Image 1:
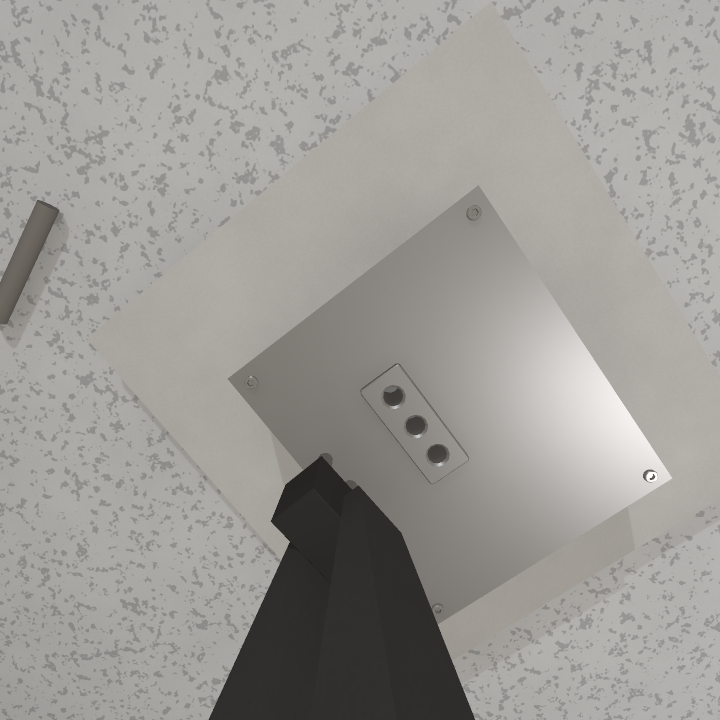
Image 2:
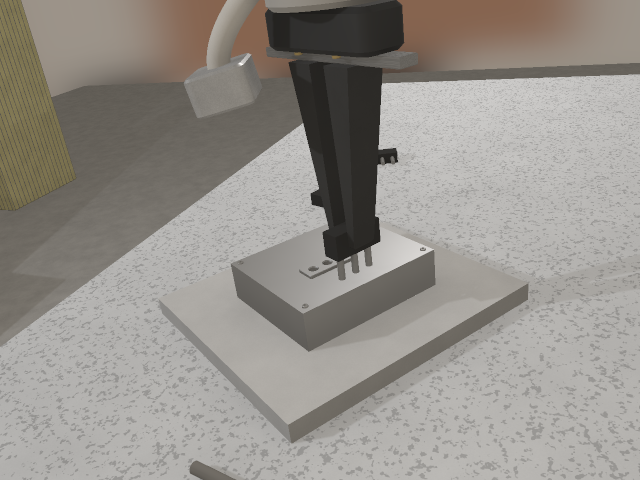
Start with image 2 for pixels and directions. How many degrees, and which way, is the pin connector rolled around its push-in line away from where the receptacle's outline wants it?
3° counterclockwise.

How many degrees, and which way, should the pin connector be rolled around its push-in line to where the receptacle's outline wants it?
3° clockwise.

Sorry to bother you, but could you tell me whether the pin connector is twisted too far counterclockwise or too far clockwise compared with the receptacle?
Counterclockwise

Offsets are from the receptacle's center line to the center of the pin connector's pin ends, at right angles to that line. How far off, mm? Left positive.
-18.6 mm

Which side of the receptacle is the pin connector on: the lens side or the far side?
the lens side

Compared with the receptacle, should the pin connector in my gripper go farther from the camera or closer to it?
It should go farther from the camera.
